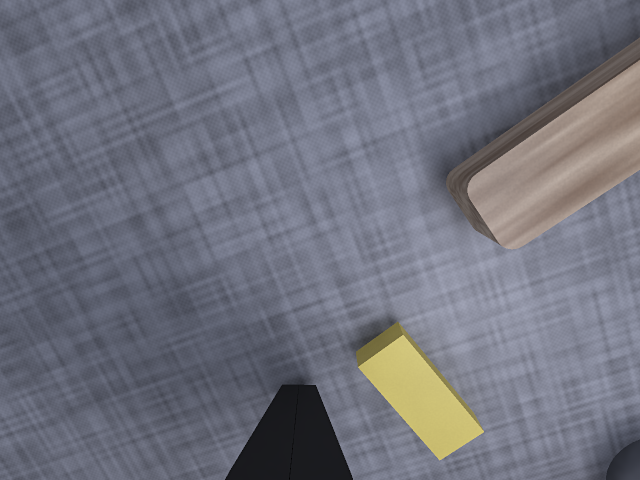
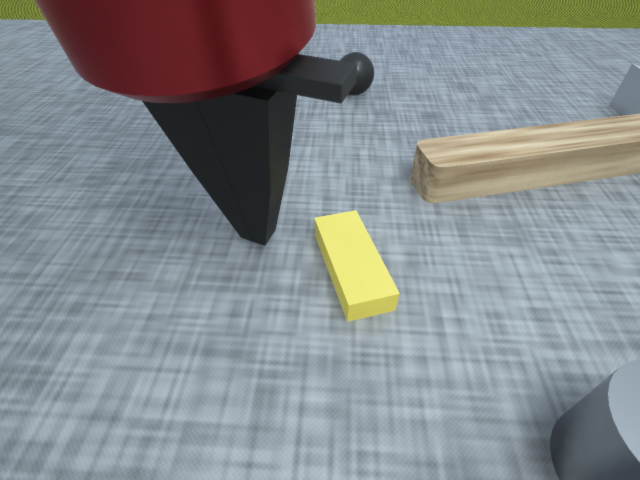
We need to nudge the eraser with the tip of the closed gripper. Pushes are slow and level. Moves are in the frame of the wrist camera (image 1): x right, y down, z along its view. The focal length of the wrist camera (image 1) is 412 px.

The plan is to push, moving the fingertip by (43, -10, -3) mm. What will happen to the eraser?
It slides, and turns clockwise by about 40° (seen from above).

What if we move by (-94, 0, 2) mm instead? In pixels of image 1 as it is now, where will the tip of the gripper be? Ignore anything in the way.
(62, 391)
